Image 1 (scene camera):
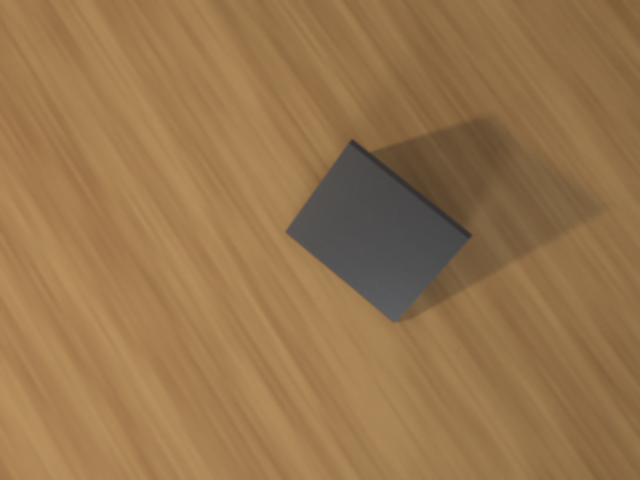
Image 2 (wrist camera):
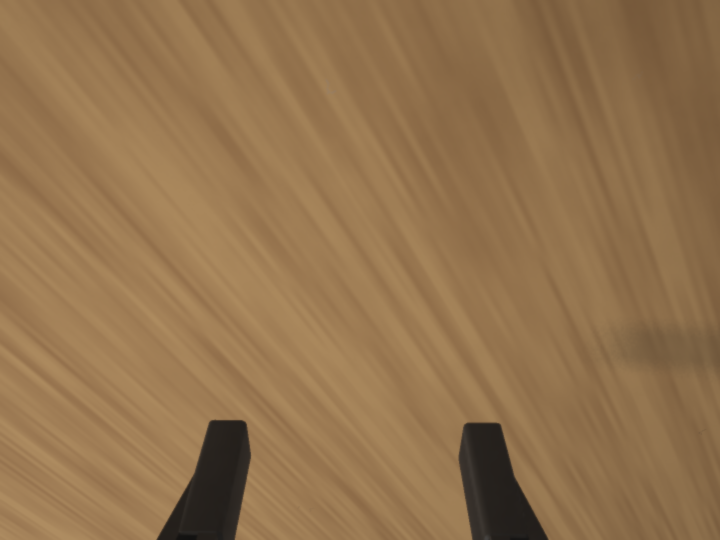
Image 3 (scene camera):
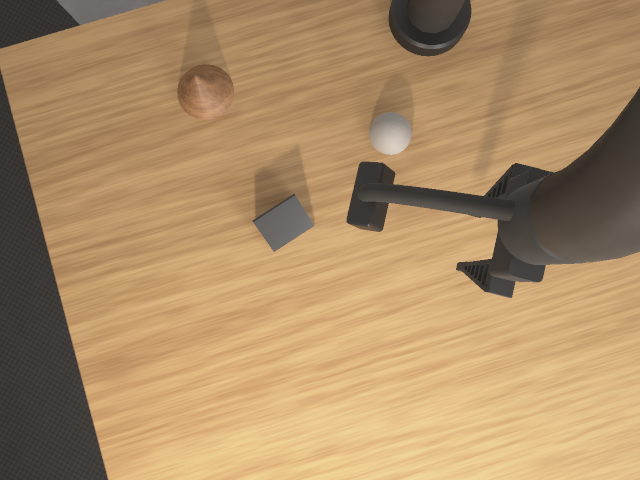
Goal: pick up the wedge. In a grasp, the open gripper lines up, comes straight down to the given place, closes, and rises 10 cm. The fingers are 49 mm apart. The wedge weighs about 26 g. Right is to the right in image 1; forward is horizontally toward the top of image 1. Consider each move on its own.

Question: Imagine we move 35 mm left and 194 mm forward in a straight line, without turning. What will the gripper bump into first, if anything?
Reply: Nothing

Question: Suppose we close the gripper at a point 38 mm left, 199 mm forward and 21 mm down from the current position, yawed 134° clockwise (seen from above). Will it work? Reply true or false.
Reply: false

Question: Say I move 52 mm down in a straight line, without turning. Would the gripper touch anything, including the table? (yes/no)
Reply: yes

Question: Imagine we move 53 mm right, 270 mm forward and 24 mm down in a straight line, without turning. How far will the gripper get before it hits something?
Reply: All the way
